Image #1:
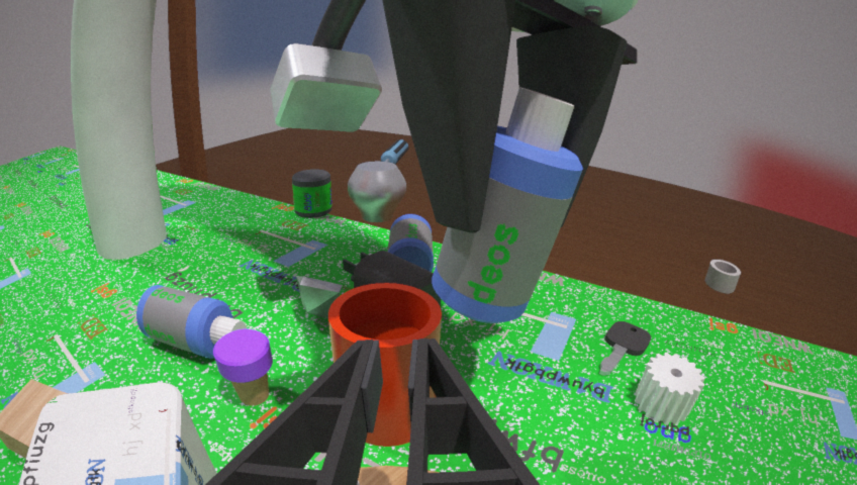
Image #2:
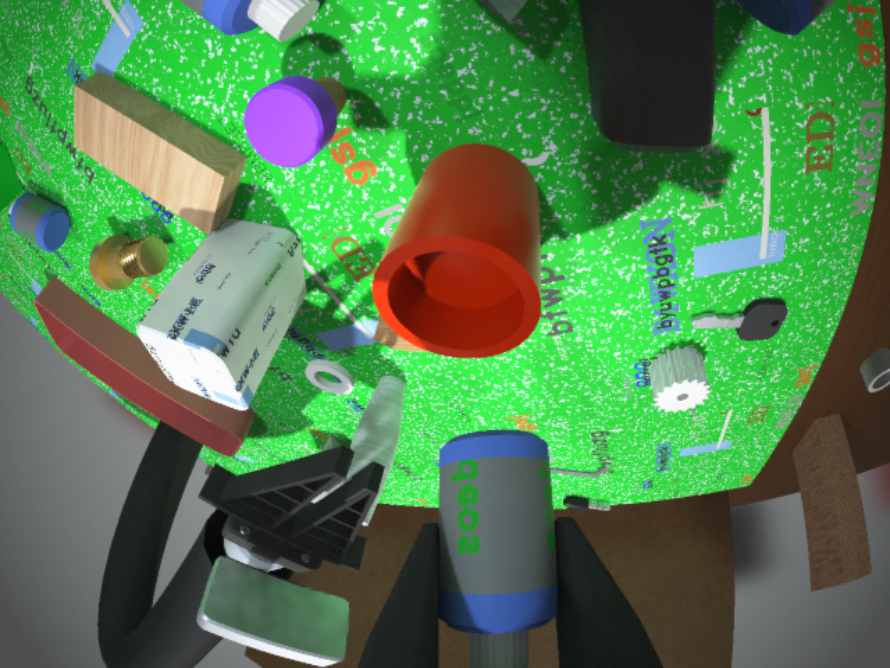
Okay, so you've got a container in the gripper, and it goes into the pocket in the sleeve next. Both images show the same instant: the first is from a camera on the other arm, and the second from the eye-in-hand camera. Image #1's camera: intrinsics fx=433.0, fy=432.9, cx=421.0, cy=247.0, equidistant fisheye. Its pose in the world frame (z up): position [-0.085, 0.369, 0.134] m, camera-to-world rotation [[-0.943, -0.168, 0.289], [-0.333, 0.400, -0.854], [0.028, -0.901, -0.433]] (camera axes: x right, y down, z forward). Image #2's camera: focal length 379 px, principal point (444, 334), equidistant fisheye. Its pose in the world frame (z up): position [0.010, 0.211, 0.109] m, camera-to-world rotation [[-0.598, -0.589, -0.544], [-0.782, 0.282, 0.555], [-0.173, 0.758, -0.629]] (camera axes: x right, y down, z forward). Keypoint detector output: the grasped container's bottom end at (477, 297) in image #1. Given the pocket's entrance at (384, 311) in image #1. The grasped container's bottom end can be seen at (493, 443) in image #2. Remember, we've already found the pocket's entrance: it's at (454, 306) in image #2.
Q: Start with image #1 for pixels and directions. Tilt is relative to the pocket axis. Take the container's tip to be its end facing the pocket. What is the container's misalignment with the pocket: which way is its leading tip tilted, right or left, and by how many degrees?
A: Left, 13 degrees
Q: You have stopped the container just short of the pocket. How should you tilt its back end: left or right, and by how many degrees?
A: Left, 13°
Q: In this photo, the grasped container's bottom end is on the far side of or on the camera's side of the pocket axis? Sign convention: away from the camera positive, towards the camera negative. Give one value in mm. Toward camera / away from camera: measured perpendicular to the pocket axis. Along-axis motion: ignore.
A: -17
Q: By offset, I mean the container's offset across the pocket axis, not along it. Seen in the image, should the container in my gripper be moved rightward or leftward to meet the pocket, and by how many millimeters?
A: Leftward, 29 mm
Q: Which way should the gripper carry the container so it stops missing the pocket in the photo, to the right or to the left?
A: It should carry it to the left.
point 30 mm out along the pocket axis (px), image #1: (383, 232)
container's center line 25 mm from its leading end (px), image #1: (505, 220)
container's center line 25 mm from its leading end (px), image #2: (497, 537)
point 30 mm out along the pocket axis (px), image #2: (428, 425)
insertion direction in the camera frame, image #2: [0.17, -0.76, 0.63]
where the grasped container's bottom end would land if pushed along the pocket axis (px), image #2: (500, 386)
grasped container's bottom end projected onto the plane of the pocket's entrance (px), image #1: (471, 345)
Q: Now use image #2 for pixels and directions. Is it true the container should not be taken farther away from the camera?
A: Yes
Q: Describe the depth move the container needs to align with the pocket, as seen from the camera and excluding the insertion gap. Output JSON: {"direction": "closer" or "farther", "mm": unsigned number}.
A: {"direction": "closer", "mm": 30}
